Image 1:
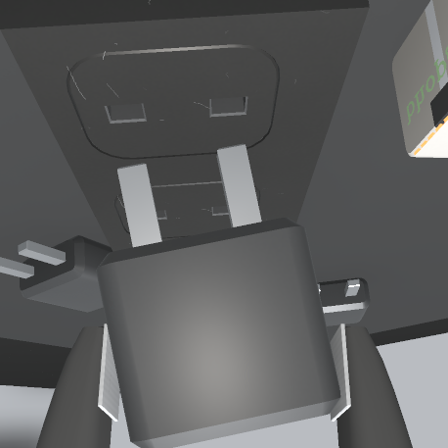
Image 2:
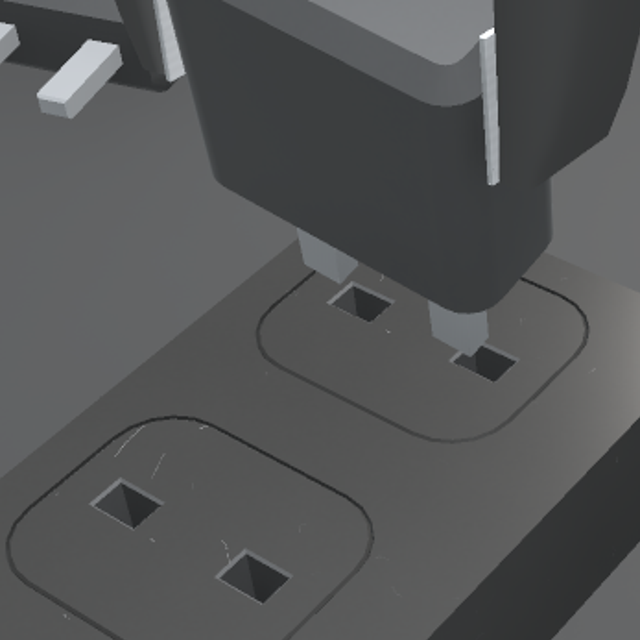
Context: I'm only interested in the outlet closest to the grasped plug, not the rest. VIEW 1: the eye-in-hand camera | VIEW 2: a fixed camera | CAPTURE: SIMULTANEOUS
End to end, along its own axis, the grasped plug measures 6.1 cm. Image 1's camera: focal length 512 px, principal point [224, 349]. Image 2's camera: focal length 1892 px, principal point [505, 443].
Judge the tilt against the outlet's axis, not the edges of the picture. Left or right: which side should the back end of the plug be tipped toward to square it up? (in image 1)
Left
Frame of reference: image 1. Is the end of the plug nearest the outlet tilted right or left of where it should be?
left
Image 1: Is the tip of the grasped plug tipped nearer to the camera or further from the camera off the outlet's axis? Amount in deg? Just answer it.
Nearer, 9 degrees
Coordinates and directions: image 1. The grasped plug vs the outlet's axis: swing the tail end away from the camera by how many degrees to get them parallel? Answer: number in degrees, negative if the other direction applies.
-9
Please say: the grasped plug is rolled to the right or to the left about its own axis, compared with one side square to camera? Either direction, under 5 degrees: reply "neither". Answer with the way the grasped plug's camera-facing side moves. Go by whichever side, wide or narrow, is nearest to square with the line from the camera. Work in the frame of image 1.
neither
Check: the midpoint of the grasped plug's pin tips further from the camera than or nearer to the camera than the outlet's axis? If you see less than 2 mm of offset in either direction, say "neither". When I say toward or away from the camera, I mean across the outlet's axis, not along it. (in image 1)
Further
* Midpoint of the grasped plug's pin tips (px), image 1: [181, 158]
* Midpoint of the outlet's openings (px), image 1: [177, 110]
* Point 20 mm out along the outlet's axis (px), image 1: [183, 195]
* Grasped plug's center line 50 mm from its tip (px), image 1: [228, 381]
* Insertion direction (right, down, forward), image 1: [-0.08, -0.98, 0.20]
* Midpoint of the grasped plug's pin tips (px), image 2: [395, 302]
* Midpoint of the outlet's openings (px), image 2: [421, 330]
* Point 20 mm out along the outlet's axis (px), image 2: [409, 216]
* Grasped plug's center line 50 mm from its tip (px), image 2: [353, 32]
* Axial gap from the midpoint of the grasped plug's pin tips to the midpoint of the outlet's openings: 0.9 cm
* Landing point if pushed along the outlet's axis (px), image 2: [400, 349]
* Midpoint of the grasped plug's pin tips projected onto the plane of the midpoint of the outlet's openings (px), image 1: [179, 124]
